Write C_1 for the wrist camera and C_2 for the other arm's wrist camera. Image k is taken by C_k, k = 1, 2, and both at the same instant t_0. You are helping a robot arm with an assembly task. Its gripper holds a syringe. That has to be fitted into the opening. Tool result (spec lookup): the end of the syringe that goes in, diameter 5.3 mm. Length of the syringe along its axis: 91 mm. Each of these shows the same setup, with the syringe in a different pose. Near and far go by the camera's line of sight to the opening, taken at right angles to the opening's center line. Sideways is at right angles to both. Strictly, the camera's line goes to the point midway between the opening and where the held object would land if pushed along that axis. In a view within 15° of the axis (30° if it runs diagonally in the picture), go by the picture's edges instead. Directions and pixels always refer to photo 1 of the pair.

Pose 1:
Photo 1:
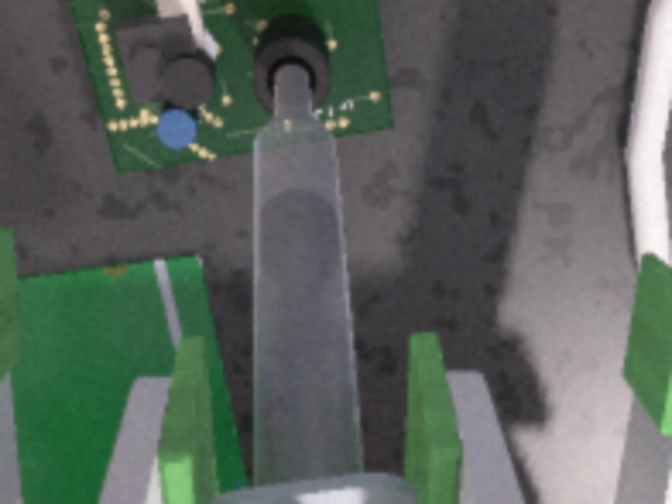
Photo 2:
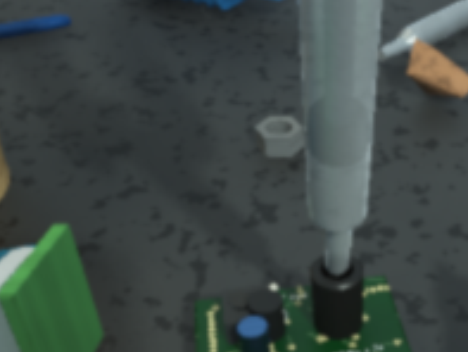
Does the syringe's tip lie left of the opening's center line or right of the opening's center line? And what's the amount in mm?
0 mm
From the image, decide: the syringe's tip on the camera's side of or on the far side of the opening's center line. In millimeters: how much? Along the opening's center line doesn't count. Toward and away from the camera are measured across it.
0 mm
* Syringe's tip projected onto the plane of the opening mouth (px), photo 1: (291, 78)
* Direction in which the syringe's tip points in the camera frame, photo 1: [-0.05, -0.75, 0.66]

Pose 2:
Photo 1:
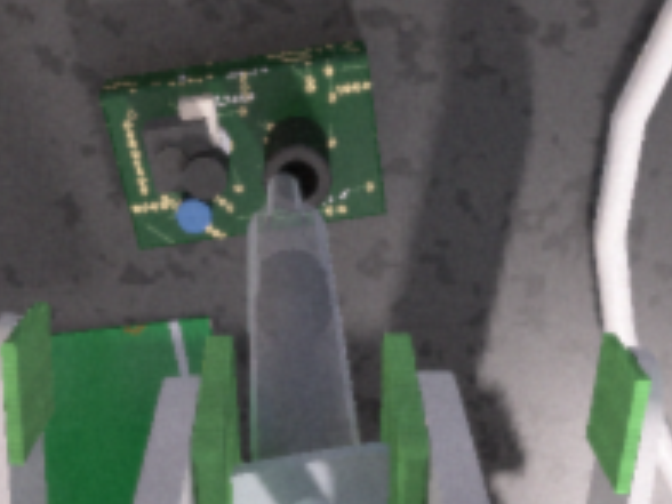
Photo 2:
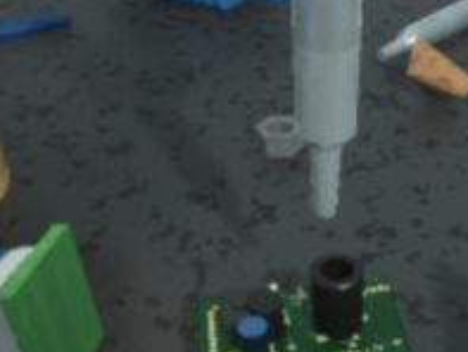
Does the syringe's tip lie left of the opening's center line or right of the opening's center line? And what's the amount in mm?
Left, 2 mm
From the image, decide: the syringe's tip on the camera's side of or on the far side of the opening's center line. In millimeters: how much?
Camera's side, 3 mm
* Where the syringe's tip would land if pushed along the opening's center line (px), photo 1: (283, 159)
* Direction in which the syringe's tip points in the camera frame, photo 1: [-0.07, -0.57, 0.82]

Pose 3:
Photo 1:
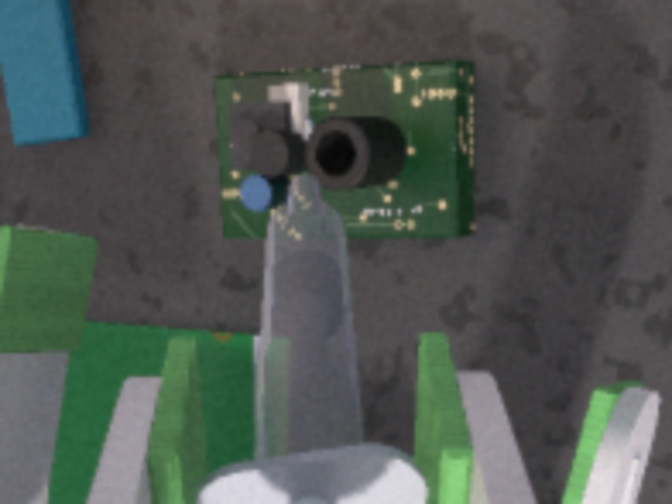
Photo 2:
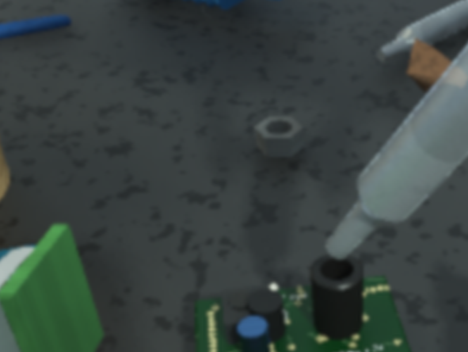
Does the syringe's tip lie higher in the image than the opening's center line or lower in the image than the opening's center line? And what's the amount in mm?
Lower, 4 mm
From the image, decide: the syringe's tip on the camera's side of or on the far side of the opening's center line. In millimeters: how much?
Far side, 1 mm
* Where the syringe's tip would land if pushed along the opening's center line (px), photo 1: (332, 185)
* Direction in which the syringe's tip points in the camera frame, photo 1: [-0.03, -0.57, 0.82]

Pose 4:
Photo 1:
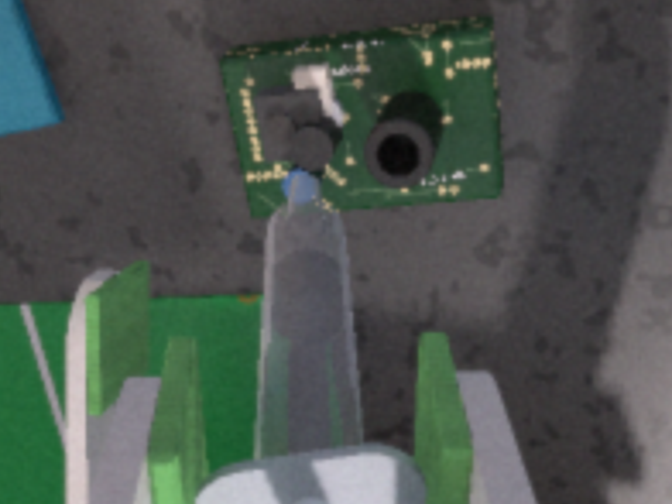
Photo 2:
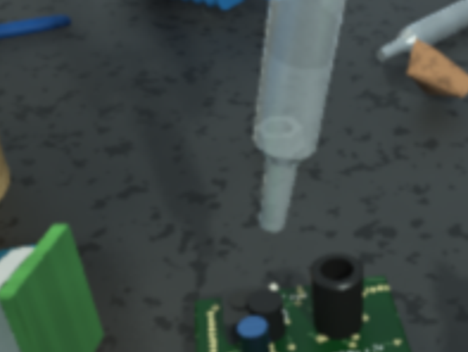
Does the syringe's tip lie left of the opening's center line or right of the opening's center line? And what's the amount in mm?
Left, 10 mm
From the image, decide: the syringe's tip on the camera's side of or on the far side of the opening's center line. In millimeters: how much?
Far side, 6 mm
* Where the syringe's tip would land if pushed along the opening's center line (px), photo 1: (322, 158)
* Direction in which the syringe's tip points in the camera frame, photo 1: [-0.03, -0.57, 0.82]

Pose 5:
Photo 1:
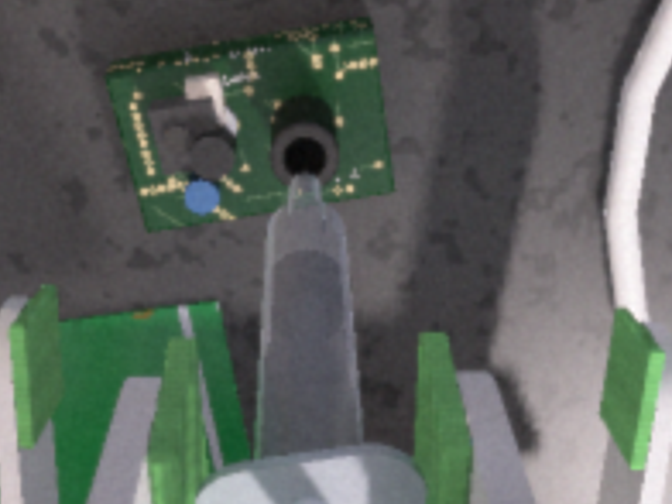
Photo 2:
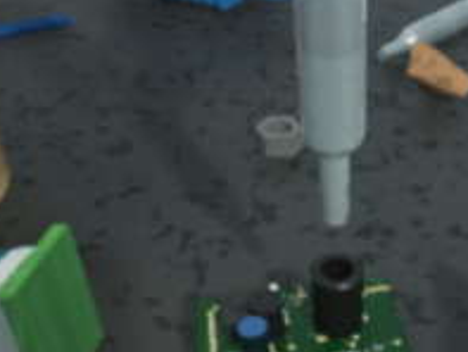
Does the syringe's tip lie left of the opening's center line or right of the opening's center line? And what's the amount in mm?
0 mm
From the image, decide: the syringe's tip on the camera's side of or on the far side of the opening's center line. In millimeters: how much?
0 mm
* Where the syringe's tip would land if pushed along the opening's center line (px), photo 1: (304, 158)
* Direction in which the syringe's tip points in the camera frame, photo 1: [-0.03, -0.57, 0.82]
